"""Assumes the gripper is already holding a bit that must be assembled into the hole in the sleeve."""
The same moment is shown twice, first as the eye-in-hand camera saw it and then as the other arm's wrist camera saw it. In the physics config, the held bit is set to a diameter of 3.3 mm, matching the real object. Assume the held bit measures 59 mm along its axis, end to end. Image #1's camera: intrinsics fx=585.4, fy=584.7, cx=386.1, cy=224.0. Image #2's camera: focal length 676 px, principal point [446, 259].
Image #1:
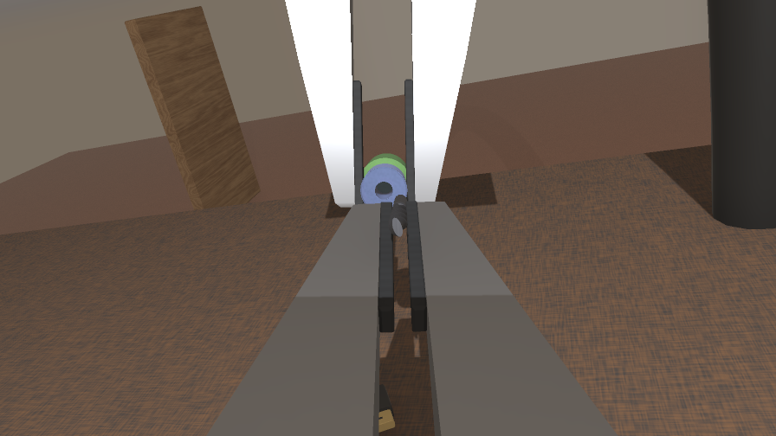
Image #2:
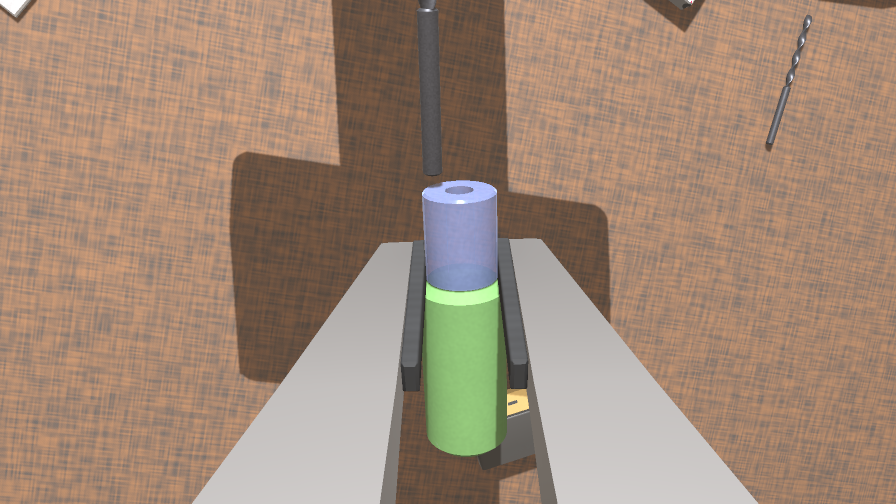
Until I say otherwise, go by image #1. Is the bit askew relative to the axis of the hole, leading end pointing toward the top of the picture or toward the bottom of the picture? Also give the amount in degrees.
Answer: down, 3°

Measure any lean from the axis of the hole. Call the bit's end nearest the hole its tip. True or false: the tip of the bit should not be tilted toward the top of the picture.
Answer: False

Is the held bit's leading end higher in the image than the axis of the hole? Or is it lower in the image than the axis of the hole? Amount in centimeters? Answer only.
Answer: lower, 0.24 cm

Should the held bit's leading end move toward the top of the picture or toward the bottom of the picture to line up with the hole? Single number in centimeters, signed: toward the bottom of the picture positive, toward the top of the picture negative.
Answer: -0.24

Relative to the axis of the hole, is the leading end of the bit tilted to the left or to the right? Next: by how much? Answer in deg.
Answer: right, 1°
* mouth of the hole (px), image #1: [383, 190]
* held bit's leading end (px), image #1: [400, 200]
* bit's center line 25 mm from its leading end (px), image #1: [399, 209]
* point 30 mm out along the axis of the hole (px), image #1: [380, 205]
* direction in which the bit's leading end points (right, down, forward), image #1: [0.03, -0.12, 0.99]
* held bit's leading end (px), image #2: [432, 173]
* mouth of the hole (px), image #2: [459, 190]
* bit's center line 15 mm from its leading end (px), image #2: [429, 83]
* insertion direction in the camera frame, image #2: [0.04, 0.93, 0.38]
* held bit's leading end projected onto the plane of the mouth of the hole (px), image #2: [433, 186]
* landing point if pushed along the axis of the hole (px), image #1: [400, 199]

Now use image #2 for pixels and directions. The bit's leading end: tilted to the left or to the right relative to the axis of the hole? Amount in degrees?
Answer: left, 1°

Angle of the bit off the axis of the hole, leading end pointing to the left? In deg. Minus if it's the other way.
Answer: 1

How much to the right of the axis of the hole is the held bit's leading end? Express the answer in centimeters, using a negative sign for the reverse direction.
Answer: -0.44

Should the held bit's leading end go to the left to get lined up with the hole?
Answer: no
